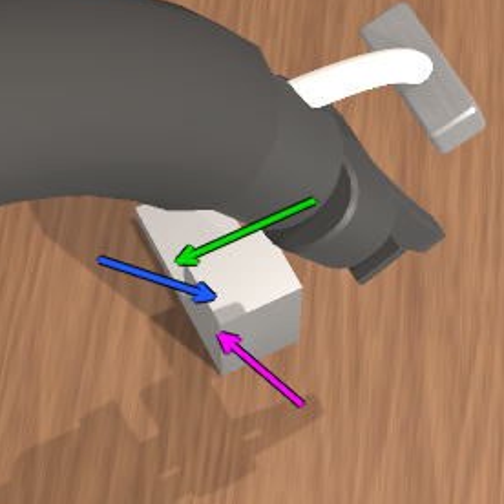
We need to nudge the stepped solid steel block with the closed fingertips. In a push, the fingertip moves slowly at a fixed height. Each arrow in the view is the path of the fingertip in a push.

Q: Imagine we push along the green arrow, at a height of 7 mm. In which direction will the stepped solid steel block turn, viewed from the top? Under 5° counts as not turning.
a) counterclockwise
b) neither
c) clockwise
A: a
